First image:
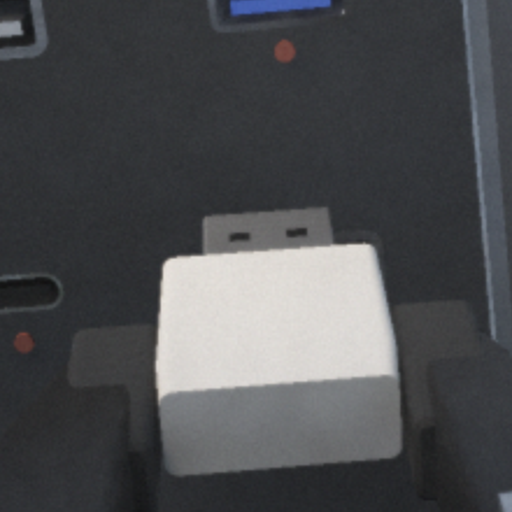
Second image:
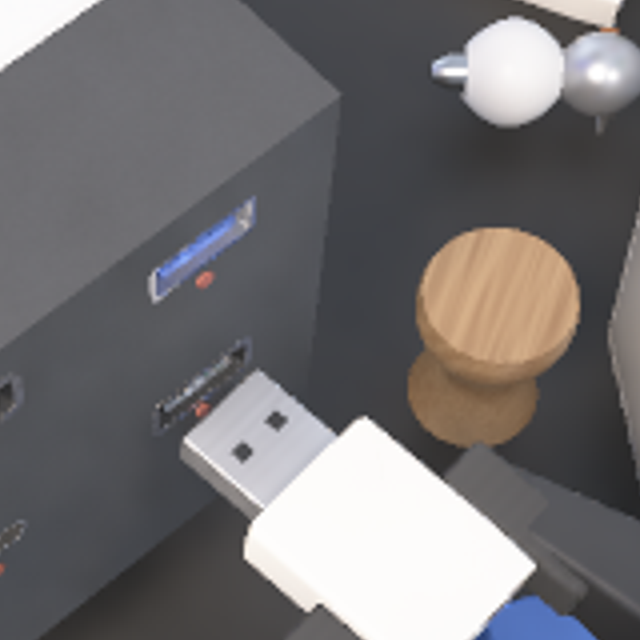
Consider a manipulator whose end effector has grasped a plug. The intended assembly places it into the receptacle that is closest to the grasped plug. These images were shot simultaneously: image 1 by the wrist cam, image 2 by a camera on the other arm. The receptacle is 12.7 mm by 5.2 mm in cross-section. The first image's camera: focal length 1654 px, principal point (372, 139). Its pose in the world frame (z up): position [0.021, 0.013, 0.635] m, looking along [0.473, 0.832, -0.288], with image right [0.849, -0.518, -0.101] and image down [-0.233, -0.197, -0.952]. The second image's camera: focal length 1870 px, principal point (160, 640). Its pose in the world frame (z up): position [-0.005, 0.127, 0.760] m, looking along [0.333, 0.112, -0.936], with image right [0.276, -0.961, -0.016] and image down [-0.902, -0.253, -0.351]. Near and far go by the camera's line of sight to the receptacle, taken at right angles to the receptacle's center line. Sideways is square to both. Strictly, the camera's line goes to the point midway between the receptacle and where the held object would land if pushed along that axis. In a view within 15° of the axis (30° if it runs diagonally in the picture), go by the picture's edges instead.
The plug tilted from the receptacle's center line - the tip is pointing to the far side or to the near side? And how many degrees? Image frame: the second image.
6 degrees to the near side
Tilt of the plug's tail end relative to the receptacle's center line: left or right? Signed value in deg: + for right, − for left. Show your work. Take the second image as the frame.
Tip at (217, 411)
30 mm back along its center line: (430, 594)
If it were straight, that would be at (410, 608)
The difference has a component of 24.6 px right
At about 9.74 px/mm, that's 24.6 / 9.74 = 2.5 mm
Its tail end leans asin(2.5 / 30) = 5° that way, so its tip points left
So: 5
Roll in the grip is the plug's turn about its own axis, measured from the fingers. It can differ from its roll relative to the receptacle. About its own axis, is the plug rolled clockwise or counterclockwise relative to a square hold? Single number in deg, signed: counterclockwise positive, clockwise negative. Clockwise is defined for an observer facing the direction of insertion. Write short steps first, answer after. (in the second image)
Across its tip, its midline runs from (179, 447) to (254, 376)
Square in the fingers, that would run from (179, 447) to (254, 376)
So it's rolled about 0°
So: 0
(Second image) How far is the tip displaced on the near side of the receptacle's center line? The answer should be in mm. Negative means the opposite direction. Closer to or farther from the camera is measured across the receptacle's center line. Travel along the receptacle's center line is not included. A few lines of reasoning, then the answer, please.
The second image: tip at (217, 411), receptacle at (202, 386)
The first image: tip at (268, 232), receptacle at (311, 269)
Let g be the gap along the axis, d the offset away from the second image's camera, and s the offset to the right in the second image
s ≈ -0.7 mm
In the second image it looks 3.0 mm out along the axis: 0.94 g + 0.35 d = 3.0
In the first image it looks -2.7 mm out along the axis: 0.37 g + 0.75 d - 0.55 s = -2.7
Solving: g = 5.8 mm, d = -7.0 mm
So: 7.0
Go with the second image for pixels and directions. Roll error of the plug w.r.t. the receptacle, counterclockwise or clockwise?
Clockwise
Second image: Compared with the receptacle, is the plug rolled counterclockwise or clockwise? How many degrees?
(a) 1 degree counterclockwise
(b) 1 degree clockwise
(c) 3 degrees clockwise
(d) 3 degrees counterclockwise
c
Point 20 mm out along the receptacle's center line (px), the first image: (295, 352)
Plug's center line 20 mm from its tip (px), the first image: (274, 327)
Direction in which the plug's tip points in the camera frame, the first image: [-0.09, -0.35, 0.93]
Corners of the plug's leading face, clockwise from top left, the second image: (181, 438), (257, 366), (252, 386), (178, 456)
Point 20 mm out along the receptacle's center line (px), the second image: (323, 510)
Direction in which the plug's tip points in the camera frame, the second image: [-0.73, -0.66, 0.18]
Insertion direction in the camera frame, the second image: [-0.65, -0.71, 0.28]
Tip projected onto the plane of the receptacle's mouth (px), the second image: (181, 374)
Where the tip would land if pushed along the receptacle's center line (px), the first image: (273, 211)
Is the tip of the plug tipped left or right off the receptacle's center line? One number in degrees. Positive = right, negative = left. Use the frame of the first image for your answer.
-8
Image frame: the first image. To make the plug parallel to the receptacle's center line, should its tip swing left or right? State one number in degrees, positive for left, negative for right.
-8
